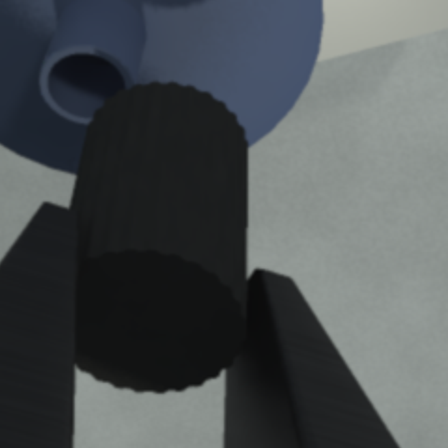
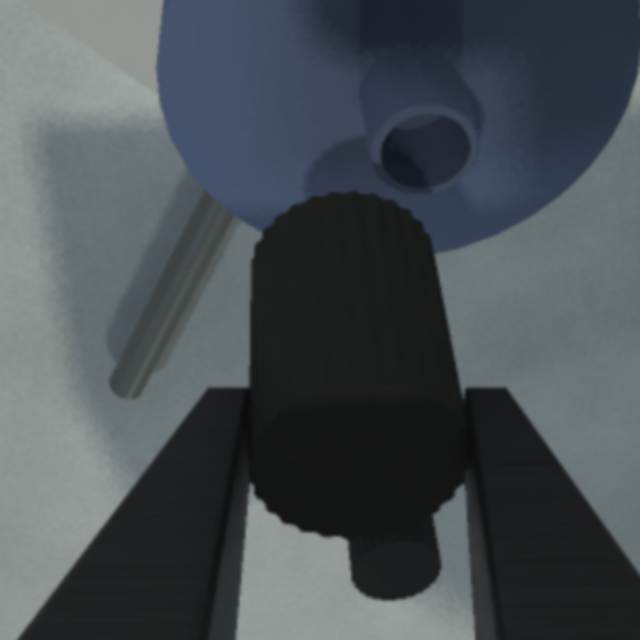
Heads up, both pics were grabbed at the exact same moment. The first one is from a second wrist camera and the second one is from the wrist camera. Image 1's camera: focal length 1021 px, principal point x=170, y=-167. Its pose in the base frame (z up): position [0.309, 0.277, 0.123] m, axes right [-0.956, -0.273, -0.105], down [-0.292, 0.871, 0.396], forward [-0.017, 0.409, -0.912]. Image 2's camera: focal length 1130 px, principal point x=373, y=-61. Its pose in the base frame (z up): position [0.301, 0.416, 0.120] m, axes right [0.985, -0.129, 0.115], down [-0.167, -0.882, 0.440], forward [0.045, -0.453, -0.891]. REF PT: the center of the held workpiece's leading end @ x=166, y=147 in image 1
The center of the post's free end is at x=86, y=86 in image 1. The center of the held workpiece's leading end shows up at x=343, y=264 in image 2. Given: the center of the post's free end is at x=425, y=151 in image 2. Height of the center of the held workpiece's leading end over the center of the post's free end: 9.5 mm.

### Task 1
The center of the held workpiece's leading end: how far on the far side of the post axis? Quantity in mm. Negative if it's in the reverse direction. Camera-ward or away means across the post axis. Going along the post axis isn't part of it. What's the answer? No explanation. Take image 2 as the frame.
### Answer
3.0
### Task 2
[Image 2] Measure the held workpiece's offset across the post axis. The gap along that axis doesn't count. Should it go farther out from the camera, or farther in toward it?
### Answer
Farther in toward the camera, 3.0 mm.
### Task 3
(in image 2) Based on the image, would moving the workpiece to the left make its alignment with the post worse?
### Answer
Yes
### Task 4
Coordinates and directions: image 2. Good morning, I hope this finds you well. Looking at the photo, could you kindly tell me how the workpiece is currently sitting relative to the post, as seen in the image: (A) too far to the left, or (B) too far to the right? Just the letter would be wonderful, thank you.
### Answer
A
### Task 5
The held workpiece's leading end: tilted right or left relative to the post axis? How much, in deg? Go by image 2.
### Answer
Right, 2°
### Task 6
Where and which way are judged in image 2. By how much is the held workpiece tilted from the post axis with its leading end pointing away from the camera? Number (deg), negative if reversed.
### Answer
0
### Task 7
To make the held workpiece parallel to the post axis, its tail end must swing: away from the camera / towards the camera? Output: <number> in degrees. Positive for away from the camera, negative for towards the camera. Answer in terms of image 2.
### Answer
0
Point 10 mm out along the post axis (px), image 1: x=68, y=148
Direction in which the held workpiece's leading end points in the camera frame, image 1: [0.08, -0.41, 0.91]
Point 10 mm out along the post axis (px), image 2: x=443, y=221
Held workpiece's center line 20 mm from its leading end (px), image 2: x=360, y=456
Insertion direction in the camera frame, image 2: [-0.12, -0.44, 0.89]
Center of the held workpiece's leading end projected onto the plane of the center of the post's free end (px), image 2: x=334, y=195
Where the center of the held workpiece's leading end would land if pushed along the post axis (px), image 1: x=176, y=88
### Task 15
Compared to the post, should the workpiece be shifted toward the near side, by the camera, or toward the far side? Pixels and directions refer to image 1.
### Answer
Toward the far side, 2.5 mm.
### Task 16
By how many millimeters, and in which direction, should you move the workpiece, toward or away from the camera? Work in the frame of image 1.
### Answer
2.5 mm away from the camera
